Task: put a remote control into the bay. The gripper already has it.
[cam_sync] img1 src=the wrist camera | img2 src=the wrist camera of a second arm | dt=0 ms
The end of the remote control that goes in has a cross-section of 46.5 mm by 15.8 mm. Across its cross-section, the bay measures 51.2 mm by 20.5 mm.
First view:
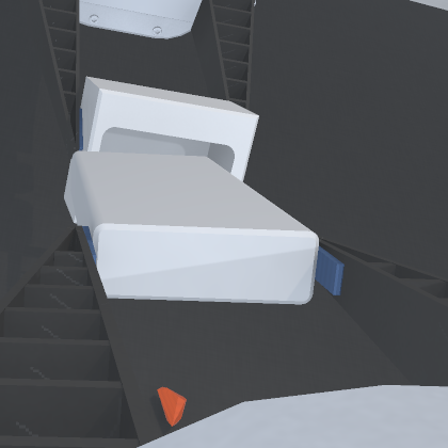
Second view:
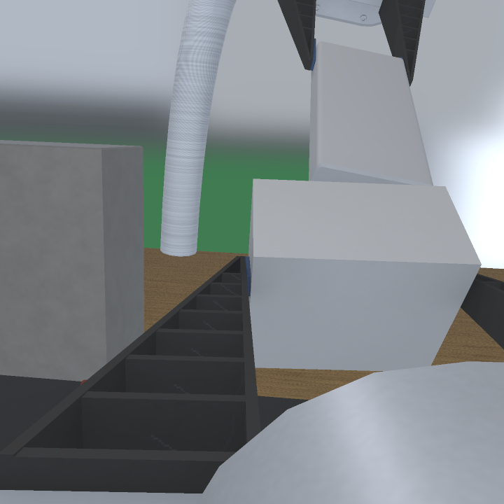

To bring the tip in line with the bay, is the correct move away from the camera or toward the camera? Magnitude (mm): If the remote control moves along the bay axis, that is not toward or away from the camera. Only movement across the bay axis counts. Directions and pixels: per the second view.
Toward, 6.1 mm

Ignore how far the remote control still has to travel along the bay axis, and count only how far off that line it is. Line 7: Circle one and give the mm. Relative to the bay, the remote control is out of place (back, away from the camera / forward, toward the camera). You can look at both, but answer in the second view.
Back, away from the camera, 6.1 mm

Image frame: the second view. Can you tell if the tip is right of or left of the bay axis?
Right

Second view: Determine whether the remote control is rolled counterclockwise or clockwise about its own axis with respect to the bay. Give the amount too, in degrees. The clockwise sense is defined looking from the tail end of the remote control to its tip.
Counterclockwise, 7 degrees

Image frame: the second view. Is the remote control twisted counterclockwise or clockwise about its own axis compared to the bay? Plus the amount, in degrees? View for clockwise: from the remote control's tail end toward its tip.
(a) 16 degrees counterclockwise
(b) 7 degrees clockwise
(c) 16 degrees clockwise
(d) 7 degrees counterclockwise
d

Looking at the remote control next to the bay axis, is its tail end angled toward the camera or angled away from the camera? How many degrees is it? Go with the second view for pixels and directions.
Toward, 1 degree

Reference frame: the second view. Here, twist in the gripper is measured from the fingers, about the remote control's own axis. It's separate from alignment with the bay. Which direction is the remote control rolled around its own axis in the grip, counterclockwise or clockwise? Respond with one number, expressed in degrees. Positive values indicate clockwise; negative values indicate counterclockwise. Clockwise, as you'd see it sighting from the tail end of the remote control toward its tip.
0
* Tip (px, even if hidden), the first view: [140, 176]
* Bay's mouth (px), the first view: [165, 162]
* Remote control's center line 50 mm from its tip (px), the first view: [163, 207]
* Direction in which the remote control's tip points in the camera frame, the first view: [-0.04, -0.22, 0.97]
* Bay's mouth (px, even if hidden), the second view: [340, 234]
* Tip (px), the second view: [370, 191]
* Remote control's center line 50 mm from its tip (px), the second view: [362, 120]
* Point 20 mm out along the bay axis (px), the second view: [333, 199]
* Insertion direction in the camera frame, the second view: [0.00, 0.69, -0.73]
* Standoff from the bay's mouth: 27.0 mm
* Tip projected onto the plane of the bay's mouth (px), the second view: [383, 237]
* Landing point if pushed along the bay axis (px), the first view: [125, 158]

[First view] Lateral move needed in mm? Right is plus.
15.3 mm
